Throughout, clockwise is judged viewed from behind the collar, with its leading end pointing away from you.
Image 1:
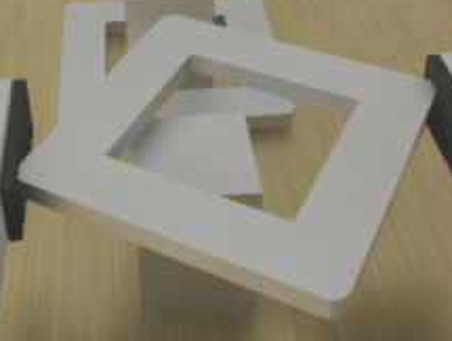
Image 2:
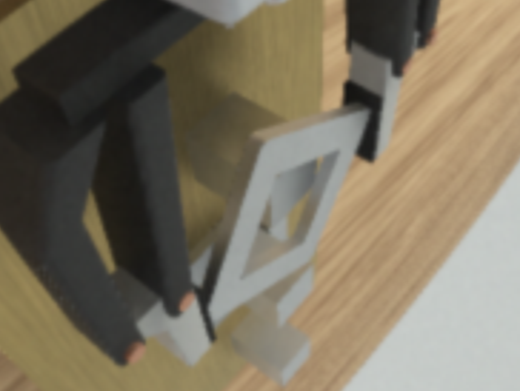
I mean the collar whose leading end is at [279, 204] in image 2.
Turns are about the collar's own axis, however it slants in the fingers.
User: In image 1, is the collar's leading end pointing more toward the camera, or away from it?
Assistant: Away
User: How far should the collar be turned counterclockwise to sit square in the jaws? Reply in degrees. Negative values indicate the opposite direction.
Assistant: +31
